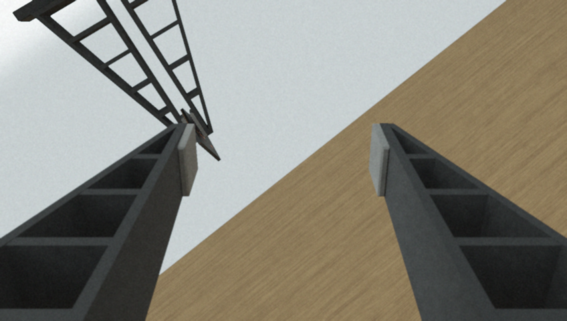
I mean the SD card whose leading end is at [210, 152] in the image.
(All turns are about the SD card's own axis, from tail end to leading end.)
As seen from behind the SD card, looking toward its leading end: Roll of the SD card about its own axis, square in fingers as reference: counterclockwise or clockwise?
clockwise
